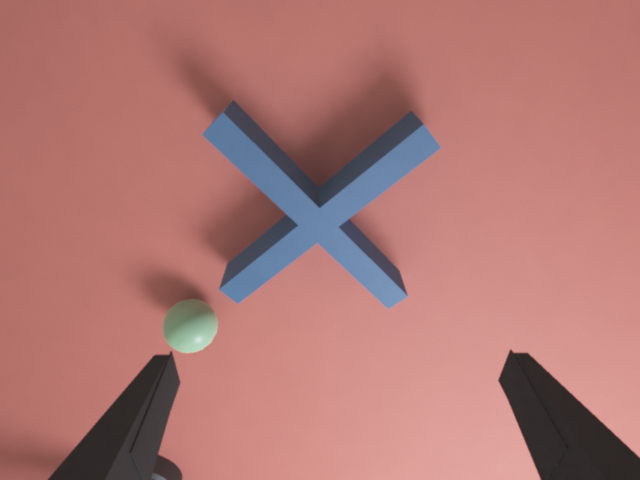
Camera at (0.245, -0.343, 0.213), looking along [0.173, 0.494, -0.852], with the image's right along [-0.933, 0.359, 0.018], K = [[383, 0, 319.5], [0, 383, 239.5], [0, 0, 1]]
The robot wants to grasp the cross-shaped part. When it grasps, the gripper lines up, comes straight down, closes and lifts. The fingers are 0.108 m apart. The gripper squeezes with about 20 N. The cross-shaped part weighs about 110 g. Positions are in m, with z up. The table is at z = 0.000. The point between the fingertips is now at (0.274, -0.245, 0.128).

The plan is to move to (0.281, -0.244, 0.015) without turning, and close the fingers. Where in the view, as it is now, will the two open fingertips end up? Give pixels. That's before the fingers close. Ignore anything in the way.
(225, 214) and (409, 215)

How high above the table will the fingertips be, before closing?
0.015 m

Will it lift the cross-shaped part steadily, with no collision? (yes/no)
yes

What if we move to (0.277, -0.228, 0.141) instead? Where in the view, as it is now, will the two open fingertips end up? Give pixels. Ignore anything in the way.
(183, 437) and (516, 433)

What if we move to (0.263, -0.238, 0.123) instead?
(219, 360) and (532, 359)

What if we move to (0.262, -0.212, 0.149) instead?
(244, 478) and (580, 473)

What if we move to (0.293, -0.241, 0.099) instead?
(162, 329) and (428, 328)

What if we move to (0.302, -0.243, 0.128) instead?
(107, 392) and (421, 390)

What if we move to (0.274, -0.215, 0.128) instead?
(220, 418) and (513, 415)

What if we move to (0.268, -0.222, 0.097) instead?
(239, 340) and (493, 339)
